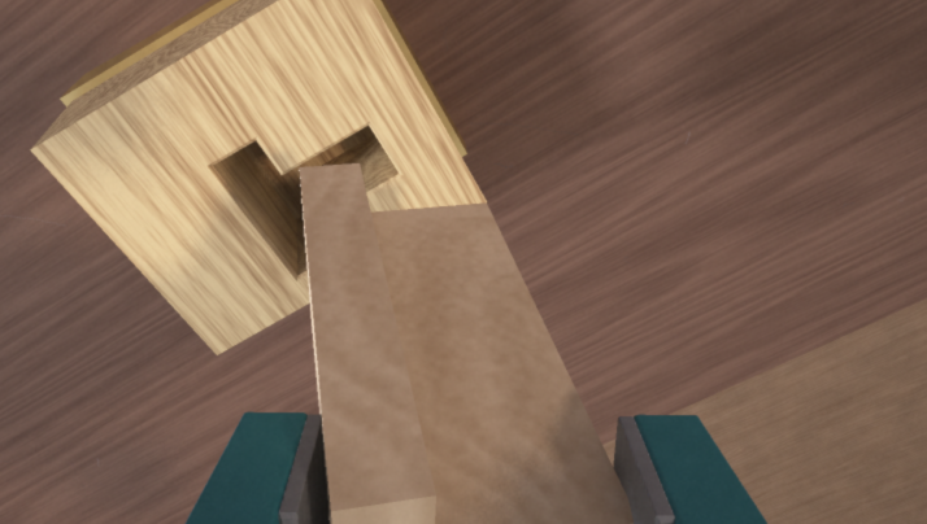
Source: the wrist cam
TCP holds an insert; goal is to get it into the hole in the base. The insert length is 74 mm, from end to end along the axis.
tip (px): [396, 239]
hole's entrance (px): [320, 188]
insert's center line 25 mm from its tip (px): [418, 318]
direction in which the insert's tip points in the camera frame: [-0.19, -0.54, 0.82]
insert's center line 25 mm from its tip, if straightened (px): [415, 305]
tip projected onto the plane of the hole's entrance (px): [374, 161]
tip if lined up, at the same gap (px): [329, 272]
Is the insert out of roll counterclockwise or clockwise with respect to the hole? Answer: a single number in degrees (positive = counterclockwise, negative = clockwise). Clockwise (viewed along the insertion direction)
-28.7
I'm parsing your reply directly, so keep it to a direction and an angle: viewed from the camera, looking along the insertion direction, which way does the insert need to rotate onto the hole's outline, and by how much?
counterclockwise 28.7°
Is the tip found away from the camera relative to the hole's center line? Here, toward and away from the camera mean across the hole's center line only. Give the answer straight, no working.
no
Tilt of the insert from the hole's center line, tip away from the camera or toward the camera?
toward
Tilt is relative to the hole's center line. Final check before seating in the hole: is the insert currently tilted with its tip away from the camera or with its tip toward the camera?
It is tilted with its tip 7.2° toward the camera.
